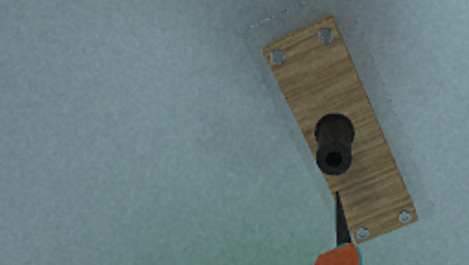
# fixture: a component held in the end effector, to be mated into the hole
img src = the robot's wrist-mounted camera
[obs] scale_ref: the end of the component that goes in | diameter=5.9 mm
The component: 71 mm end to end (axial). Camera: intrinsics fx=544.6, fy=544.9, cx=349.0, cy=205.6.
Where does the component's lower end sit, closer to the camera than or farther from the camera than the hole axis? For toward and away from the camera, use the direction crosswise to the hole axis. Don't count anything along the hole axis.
Farther
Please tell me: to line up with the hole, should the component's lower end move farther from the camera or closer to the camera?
Closer
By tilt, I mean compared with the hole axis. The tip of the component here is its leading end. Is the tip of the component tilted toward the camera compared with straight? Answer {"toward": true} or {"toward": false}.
{"toward": true}
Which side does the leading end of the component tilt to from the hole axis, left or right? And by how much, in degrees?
5.1° left
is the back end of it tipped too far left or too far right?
right
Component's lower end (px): (336, 192)
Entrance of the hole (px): (333, 159)
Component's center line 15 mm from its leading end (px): (340, 216)
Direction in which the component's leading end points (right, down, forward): [-0.10, -0.57, 0.82]
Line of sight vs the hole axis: 19.7°
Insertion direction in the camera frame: [-0.02, -0.42, 0.91]
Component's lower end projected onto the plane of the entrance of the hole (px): (337, 165)
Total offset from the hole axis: 3 mm
